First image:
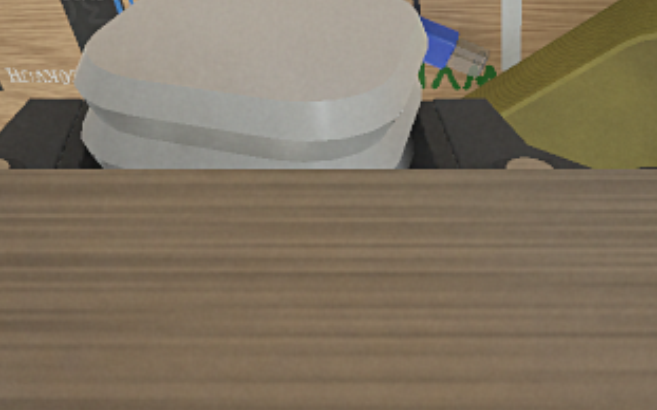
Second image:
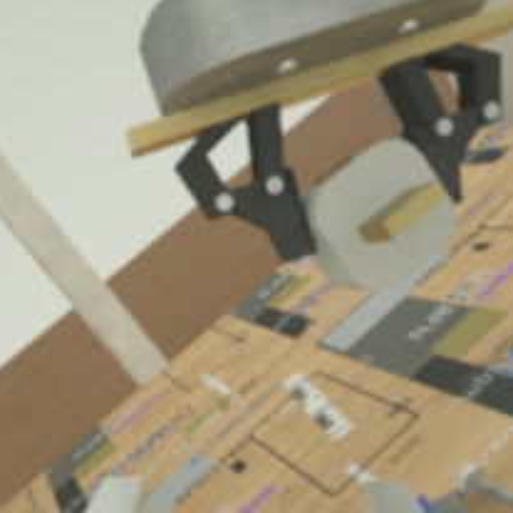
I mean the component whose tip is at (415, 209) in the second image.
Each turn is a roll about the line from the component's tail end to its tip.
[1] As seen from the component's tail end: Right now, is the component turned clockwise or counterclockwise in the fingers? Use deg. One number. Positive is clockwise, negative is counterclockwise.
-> 18

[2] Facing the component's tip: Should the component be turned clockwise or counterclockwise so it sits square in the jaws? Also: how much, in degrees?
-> 18° clockwise

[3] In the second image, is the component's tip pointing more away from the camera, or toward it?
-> Toward

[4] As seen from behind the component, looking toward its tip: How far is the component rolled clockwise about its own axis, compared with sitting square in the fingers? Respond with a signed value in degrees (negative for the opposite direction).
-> 18

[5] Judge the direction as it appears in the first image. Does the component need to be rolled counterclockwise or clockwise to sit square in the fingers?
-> Counterclockwise
